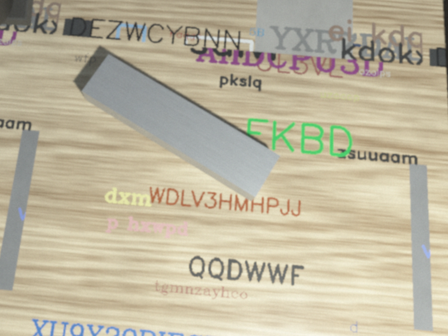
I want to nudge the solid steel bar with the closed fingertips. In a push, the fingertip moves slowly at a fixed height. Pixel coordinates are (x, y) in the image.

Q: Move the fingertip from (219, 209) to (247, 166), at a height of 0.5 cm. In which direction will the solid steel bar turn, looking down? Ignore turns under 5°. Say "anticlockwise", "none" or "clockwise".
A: anticlockwise
